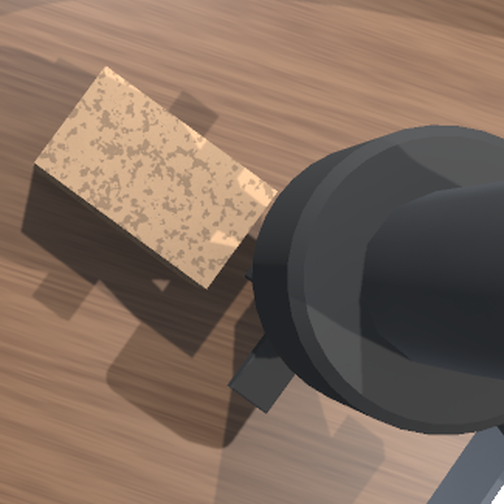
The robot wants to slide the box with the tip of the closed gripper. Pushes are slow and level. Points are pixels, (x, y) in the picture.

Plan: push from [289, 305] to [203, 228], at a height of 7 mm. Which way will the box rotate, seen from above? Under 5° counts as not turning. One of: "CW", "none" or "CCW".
none
